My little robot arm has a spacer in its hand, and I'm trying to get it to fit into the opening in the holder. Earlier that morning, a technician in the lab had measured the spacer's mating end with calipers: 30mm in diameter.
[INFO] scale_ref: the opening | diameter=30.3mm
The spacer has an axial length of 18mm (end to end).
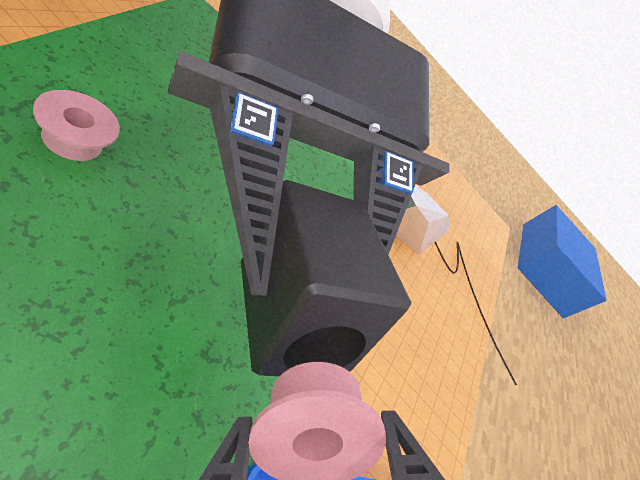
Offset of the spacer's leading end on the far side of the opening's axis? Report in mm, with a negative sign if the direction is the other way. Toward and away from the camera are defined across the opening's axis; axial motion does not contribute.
2.6

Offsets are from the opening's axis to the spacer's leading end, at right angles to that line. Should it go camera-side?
Yes.

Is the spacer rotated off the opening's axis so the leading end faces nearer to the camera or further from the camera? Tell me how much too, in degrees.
17.6° further

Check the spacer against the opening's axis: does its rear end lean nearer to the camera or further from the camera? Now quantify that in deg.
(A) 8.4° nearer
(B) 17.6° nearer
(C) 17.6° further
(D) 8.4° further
B

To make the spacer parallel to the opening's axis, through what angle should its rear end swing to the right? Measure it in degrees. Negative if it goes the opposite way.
8.0

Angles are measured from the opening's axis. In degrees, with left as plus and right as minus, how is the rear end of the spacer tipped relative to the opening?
+8.0°
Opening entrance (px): (325, 352)
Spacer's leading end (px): (316, 395)
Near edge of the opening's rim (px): (320, 328)
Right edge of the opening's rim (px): (365, 341)
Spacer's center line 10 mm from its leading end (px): (317, 421)
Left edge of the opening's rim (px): (284, 362)
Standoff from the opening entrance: 13.3 mm
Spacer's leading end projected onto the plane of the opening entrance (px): (308, 360)
